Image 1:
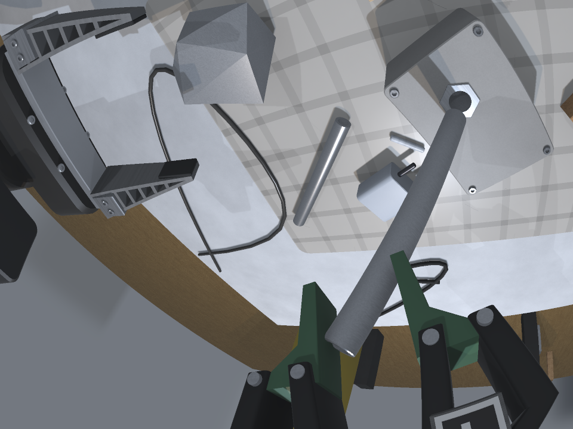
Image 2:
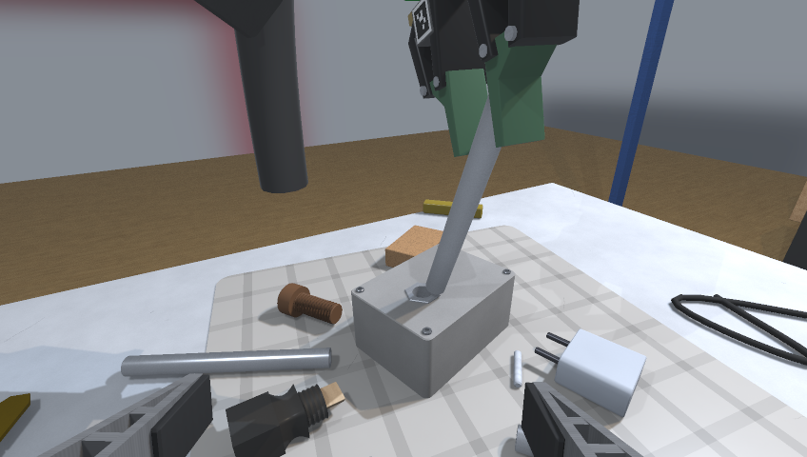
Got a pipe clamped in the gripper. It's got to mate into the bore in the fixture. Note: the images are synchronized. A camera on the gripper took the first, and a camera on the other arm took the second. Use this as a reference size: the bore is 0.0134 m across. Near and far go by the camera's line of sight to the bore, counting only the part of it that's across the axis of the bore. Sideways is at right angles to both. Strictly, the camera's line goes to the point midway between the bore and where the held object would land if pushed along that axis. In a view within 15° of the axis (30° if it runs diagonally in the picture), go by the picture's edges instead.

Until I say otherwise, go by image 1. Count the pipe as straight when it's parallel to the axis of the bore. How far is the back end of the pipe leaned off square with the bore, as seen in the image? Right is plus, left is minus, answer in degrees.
-21.4°
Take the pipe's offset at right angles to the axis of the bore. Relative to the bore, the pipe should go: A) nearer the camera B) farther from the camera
A
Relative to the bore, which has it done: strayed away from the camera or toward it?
away
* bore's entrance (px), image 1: [460, 101]
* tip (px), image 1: [455, 118]
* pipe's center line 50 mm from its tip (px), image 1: [430, 179]
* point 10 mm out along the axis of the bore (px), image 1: [463, 109]
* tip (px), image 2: [435, 286]
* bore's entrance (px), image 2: [422, 291]
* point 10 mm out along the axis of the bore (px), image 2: [422, 278]
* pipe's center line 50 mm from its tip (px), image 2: [455, 231]
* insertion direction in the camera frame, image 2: [0.01, 0.90, 0.43]
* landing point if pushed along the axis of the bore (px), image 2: [435, 293]
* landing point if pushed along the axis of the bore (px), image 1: [454, 114]
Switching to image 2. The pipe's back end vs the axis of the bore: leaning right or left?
right
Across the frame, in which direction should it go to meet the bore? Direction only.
left
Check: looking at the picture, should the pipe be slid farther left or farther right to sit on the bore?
Farther left
